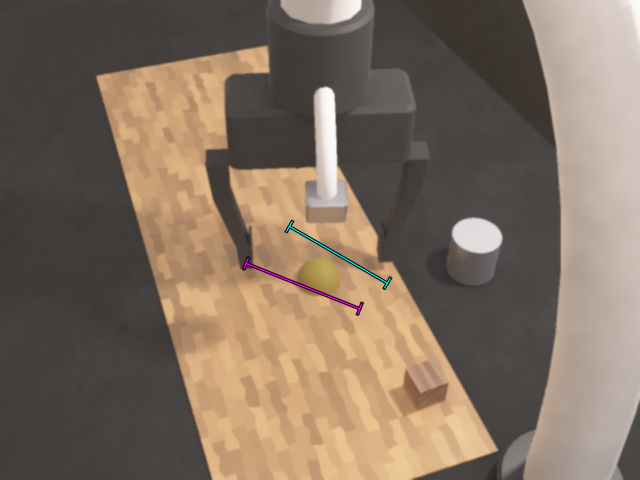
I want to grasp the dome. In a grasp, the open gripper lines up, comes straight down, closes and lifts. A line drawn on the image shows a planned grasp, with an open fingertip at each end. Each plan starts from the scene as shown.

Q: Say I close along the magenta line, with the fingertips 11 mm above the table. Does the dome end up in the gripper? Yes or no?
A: No

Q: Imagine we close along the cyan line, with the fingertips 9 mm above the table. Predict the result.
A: The fingers miss it, and close on air.
